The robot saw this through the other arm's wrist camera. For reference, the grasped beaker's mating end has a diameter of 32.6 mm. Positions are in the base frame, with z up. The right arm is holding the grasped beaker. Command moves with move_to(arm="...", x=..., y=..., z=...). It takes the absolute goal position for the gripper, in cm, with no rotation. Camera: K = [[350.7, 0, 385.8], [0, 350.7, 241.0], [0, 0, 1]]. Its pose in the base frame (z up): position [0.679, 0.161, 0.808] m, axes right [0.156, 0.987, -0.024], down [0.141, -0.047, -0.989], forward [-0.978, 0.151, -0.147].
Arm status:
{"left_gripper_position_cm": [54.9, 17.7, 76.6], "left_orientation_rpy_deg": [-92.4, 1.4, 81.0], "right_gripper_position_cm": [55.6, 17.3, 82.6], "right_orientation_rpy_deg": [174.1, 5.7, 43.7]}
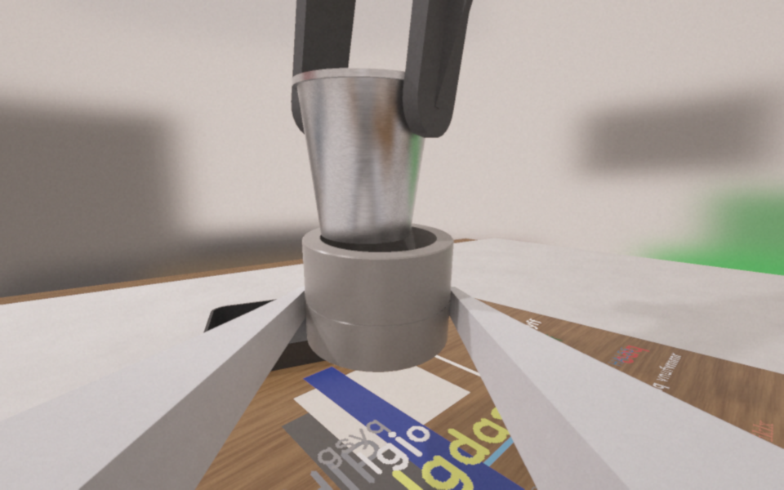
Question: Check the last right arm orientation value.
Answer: [174.1, 5.7, 43.7]
